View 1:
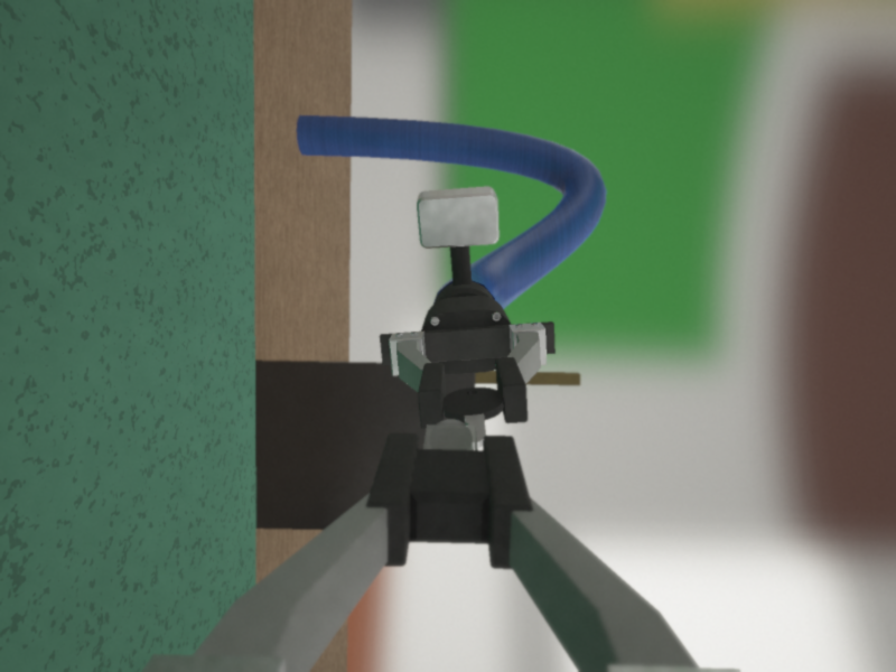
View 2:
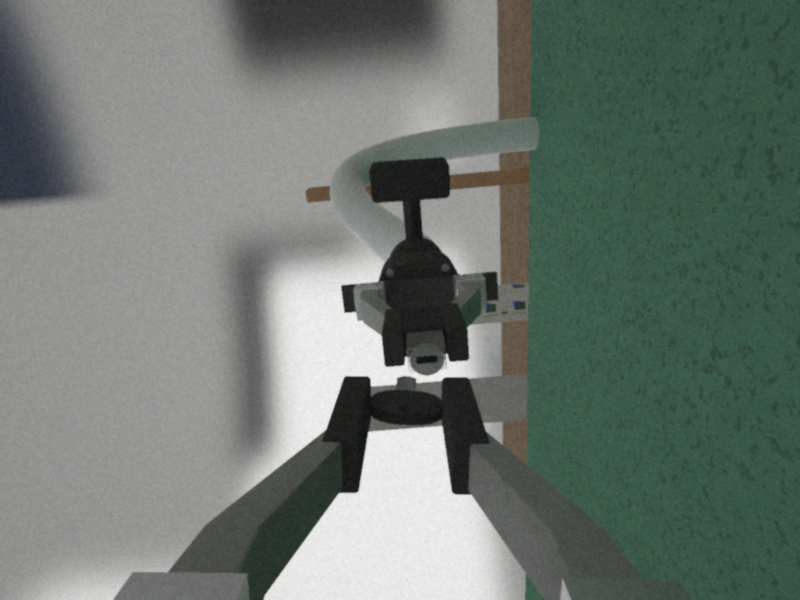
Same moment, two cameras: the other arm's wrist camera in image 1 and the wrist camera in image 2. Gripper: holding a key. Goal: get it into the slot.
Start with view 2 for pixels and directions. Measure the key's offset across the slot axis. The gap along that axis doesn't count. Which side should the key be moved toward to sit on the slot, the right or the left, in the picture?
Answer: right

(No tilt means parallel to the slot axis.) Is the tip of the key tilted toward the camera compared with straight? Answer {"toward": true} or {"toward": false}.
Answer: {"toward": false}

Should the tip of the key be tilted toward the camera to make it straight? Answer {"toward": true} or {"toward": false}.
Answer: {"toward": true}

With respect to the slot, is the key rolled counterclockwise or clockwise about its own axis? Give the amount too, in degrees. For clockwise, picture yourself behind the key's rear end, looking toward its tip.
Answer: Clockwise, 8°

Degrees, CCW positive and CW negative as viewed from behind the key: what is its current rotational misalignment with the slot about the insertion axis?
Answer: -8°

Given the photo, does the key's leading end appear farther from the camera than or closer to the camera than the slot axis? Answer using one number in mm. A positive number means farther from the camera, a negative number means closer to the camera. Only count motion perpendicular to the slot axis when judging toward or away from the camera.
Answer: 4.7

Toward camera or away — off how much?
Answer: 4.7 mm away from the camera.
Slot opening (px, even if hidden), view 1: [451, 439]
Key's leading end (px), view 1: [476, 445]
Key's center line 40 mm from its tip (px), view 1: [472, 392]
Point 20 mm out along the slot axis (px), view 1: [451, 416]
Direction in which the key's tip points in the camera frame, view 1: [0.00, 0.32, -0.95]
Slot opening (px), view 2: [426, 359]
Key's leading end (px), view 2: [406, 378]
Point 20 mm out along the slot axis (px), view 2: [429, 380]
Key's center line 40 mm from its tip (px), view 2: [405, 418]
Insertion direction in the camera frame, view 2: [0.01, -0.24, 0.97]
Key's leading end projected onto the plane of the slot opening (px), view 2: [406, 372]
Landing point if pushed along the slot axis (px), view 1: [476, 453]
